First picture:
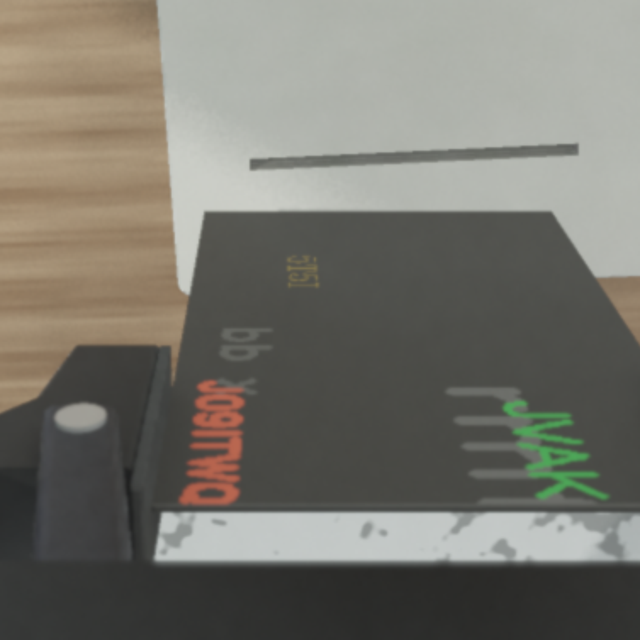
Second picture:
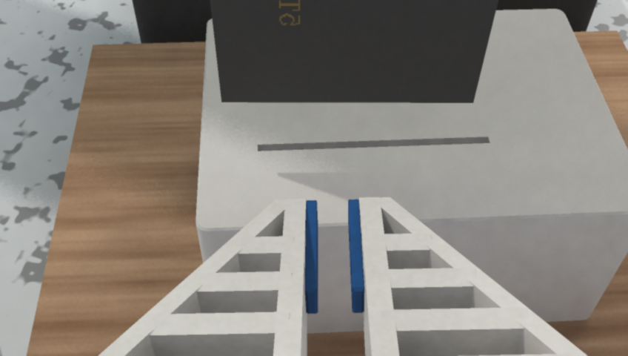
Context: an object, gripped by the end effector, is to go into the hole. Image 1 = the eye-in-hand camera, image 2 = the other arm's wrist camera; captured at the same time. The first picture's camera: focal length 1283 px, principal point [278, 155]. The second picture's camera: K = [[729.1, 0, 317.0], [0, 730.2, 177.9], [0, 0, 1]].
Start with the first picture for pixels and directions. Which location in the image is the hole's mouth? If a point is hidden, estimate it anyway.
[413, 157]
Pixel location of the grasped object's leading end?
[377, 213]
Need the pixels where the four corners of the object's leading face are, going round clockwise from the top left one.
[213, 210], [542, 210], [542, 216], [213, 216]
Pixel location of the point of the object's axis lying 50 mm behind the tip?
[409, 346]
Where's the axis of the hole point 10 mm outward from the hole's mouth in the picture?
[420, 174]
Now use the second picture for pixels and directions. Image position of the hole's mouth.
[374, 143]
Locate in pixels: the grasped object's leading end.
[347, 101]
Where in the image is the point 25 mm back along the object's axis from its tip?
[354, 4]
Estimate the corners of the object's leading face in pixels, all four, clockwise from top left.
[228, 100], [466, 100], [466, 103], [228, 103]
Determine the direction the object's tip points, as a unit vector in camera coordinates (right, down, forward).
[-0.02, 0.65, 0.76]
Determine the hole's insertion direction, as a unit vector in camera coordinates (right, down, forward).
[-0.02, 0.65, 0.76]
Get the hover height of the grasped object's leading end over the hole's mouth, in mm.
17.5 mm
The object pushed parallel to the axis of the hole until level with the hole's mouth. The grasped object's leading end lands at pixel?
[344, 156]
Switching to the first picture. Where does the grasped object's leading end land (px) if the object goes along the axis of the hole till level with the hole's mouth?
[370, 180]
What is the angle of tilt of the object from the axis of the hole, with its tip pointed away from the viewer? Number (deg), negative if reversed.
0
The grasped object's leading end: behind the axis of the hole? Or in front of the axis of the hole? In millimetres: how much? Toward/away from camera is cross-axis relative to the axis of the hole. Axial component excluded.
behind, 1.8 mm
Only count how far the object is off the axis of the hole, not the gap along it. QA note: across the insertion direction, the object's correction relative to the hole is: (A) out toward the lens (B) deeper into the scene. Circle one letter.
A
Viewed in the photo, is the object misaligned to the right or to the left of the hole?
Left
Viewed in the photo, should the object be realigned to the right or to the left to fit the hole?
Right
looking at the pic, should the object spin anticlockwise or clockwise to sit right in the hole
anticlockwise
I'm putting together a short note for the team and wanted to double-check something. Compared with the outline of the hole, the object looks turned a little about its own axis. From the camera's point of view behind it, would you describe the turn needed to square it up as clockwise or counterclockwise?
Counterclockwise
